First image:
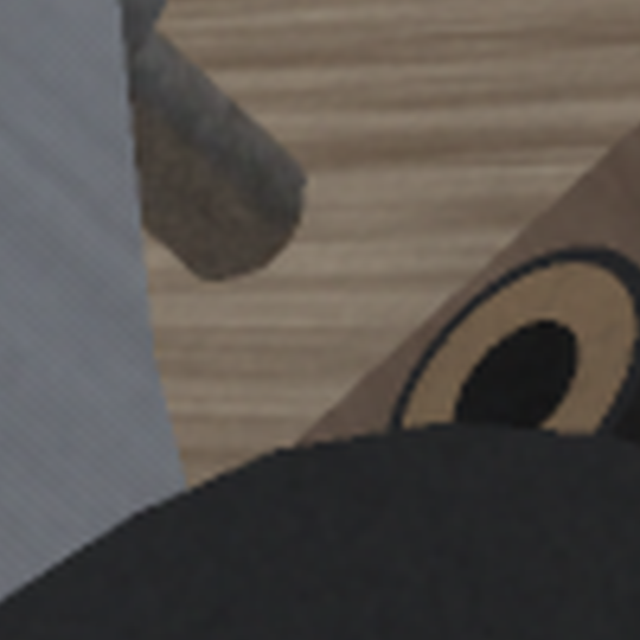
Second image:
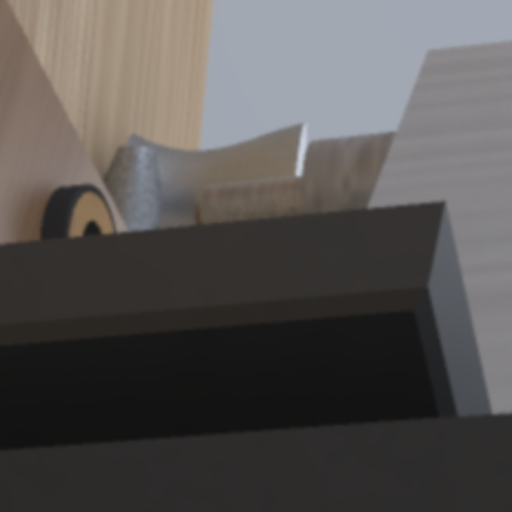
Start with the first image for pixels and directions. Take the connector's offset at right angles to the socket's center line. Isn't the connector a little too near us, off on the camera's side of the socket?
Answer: No
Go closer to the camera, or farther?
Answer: Closer.
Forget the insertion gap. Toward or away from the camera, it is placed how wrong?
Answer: Too far away from the camera
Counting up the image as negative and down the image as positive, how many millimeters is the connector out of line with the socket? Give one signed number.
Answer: +2.1 mm
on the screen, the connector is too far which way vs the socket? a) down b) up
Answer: a
